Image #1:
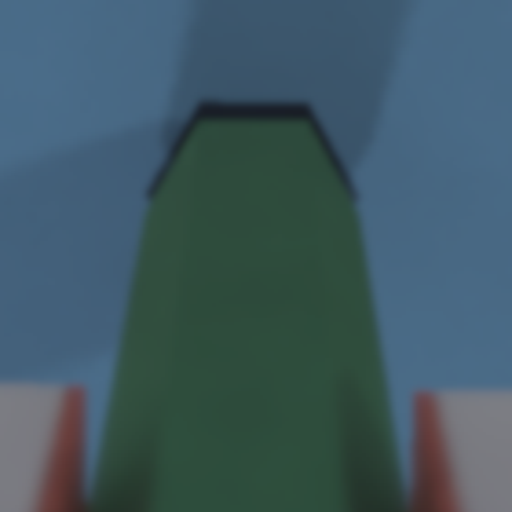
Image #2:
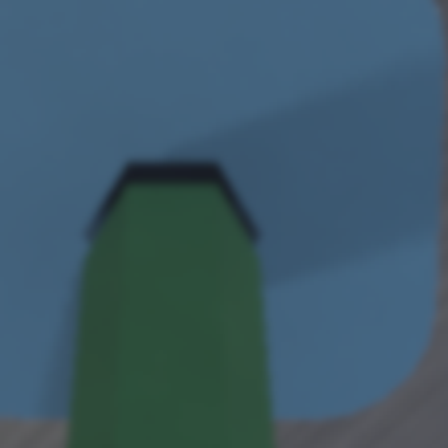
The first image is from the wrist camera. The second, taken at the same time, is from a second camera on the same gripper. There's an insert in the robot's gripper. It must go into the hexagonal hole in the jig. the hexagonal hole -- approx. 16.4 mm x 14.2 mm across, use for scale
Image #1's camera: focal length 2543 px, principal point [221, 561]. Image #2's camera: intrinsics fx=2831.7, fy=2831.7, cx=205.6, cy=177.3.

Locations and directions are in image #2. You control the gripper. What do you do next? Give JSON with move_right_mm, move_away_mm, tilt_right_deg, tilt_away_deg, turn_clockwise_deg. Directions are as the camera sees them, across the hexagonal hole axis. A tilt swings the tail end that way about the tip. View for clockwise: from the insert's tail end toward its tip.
{"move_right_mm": 0.0, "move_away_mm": 0.0, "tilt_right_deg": 0, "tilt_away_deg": 0, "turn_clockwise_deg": 0}
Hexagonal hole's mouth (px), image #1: [252, 195]
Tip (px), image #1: [252, 213]
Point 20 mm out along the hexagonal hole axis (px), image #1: [251, 257]
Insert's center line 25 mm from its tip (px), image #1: [251, 299]
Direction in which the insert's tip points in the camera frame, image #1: [0.01, -0.35, 0.94]
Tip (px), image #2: [172, 258]
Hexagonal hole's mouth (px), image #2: [172, 234]
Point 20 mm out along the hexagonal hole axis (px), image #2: [171, 314]
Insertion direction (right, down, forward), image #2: [-0.01, -0.32, 0.95]
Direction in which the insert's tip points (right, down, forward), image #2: [-0.01, -0.32, 0.95]
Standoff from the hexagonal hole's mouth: 6.3 mm
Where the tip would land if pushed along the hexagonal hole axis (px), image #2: [172, 234]
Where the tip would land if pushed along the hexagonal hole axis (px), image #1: [252, 195]
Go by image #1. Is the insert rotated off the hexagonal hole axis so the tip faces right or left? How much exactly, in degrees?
0.0 degrees
